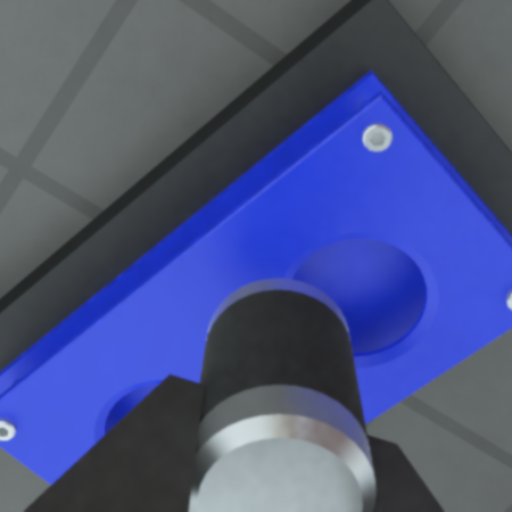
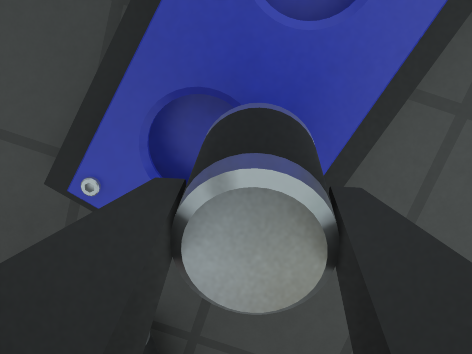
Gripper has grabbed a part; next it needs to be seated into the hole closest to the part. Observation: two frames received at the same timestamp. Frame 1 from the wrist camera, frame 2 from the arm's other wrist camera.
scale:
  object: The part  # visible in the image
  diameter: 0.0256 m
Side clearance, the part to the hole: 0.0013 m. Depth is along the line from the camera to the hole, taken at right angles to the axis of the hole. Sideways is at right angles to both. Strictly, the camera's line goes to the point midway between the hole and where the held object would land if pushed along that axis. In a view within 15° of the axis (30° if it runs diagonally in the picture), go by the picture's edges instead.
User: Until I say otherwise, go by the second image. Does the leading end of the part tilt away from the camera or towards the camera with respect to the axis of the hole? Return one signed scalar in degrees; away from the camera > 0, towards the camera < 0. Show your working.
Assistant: If it were straight, the part would be seen about 16° from end-on
It's seen about 20° from end-on
Its back end leans 20 - 16 = 4° away from the camera, so its leading end points towards the camera
Final answer: -4

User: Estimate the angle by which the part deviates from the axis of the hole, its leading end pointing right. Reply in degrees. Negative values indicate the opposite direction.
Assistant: -3

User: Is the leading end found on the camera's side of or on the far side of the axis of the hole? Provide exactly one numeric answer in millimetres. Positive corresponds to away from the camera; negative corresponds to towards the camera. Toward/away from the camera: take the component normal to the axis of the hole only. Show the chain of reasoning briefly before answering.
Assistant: The second image: leading end at [258, 155], hole at [199, 148]
The first image: leading end at [278, 336], hole at [358, 303]
Let g be the gap along the axis, d the offset away from the second image's camera, and s the offset to the right in the second image
s ≈ 14.0 mm
In the second image it looks -5.9 mm out along the axis: 0.31 g + 0.93 d - 0.17 s = -5.9
In the first image it looks 3.3 mm out along the axis: 0.56 g - 0.52 d - 0.64 s = 3.3
Solving: g = 14.0 mm, d = -8.5 mm
Final answer: -8.5

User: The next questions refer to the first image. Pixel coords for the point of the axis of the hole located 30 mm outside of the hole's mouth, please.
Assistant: [377, 406]

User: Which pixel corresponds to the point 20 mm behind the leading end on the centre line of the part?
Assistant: [278, 404]

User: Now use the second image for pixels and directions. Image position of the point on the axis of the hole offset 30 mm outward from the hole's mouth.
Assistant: [174, 188]

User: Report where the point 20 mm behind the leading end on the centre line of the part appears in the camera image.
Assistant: [256, 192]

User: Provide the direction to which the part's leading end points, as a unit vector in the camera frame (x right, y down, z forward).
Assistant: [0.07, -0.39, 0.92]

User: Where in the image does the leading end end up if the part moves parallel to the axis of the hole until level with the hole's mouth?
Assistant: [261, 140]

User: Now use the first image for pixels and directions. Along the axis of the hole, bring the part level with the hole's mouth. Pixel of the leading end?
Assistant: [277, 292]
